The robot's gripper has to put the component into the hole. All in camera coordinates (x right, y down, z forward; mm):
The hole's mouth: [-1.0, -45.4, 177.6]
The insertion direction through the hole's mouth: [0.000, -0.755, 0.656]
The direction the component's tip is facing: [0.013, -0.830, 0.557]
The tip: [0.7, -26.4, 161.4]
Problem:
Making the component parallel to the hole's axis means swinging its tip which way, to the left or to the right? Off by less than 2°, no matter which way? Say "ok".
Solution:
ok
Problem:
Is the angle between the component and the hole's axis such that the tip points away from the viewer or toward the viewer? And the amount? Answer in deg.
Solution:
Toward, 7°
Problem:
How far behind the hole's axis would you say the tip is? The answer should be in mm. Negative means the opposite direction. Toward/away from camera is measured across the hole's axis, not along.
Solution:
0.3
